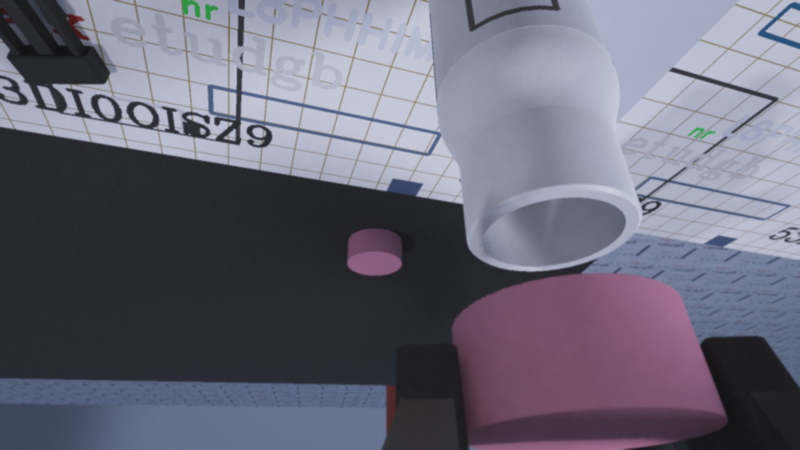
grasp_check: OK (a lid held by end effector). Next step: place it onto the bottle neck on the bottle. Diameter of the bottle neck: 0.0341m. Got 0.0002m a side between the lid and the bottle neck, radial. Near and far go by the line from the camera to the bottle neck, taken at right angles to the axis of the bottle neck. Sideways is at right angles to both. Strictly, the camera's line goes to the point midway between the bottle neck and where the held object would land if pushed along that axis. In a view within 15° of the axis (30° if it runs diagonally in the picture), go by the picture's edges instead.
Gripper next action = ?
Tilt the lid's rear end 2° further from the camera, pivoting on its leading end. Move the lid 1.6 mm to the right and 1.9 mm further from the camera. Then slide it straight on.

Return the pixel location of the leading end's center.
x=560, y=322

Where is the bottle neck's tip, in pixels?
x=551, y=236

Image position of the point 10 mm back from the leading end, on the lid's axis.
x=573, y=379

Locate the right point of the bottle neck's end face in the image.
x=639, y=220

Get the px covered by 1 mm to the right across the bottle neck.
5.2

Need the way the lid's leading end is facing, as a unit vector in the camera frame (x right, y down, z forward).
[-0.02, -0.83, 0.56]
